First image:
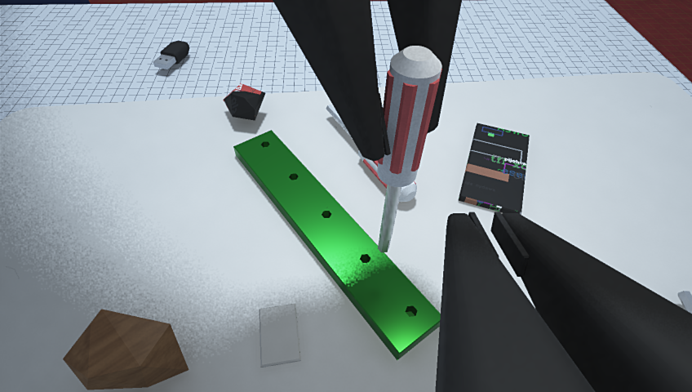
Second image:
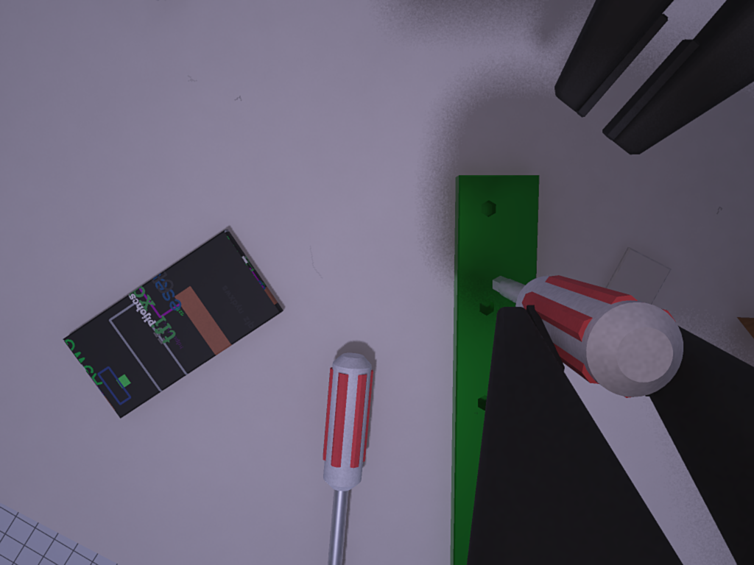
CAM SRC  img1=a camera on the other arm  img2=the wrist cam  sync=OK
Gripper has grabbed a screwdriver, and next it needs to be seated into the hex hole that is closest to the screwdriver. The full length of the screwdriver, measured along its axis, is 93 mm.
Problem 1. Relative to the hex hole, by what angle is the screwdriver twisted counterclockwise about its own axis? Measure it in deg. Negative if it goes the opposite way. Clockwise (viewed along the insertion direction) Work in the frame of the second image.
0

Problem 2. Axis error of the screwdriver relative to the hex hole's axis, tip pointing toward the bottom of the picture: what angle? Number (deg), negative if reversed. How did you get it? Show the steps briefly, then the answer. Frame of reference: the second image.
Tip at [500, 284]
50 mm back along its center line: [549, 308]
If it were straight, that would be at [551, 308]
The difference has a component of 0.1 px toward the bottom of the picture
At about 4.64 px/mm, that's 0.1 / 4.64 = 0.0 mm
Its rear end leans asin(0.0 / 50) = 0° that way
So: 0

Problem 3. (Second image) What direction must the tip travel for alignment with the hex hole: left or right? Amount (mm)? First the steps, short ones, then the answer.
Tip at [500, 284], hex hole at [486, 307]
Gap along the axis ≈ 22.1 mm
Pushed straight in, it lands at [485, 277]
Its miss has a component of 1.5 px left
Scale that way ≈ 2.91 px/mm
Offset = 1.5 / 2.91 = 0.5 mm
So: right, 0.5 mm

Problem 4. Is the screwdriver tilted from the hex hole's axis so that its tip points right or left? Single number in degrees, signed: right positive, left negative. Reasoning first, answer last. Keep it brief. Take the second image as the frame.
Tip at [500, 284]
50 mm back along its center line: [549, 308]
If it were straight, that would be at [551, 308]
The difference has a component of 2.2 px left
At about 4.69 px/mm, that's 2.2 / 4.69 = 0.5 mm
Its rear end leans asin(0.5 / 50) = 1° that way, so its tip points right
So: 1

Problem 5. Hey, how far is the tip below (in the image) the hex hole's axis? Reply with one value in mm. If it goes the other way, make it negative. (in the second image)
-10.4

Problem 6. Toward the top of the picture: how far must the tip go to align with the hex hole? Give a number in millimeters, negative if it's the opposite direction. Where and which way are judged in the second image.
-10.4
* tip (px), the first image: [383, 248]
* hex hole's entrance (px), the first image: [365, 258]
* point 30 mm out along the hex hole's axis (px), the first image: [368, 222]
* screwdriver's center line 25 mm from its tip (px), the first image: [389, 213]
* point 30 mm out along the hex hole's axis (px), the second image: [507, 322]
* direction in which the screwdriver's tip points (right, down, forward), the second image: [0.01, -0.10, 0.99]
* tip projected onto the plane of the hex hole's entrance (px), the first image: [379, 273]

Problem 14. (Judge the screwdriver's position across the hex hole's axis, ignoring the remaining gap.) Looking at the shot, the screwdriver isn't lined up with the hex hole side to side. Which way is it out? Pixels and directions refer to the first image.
Right

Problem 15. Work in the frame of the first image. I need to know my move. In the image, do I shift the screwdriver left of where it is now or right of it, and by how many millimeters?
Left of it, 7.7 mm
